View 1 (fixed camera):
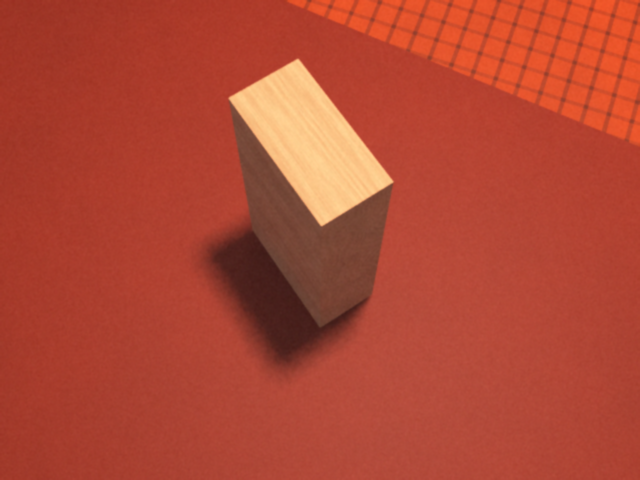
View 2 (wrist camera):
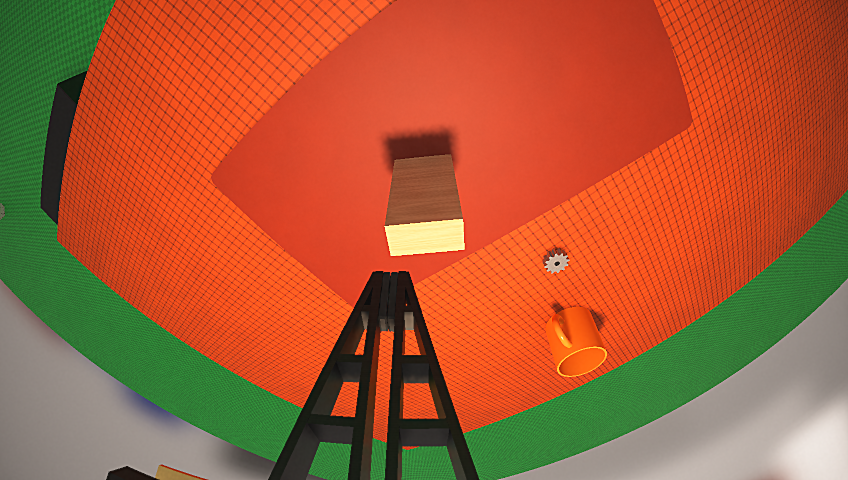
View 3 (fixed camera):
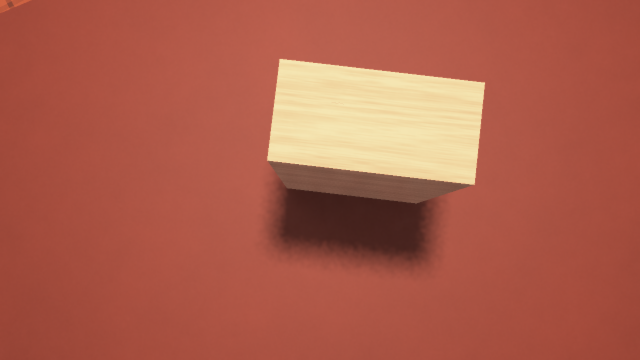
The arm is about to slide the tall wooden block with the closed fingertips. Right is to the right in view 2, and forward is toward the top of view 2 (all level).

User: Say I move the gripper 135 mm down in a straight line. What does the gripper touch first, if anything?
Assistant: Nothing
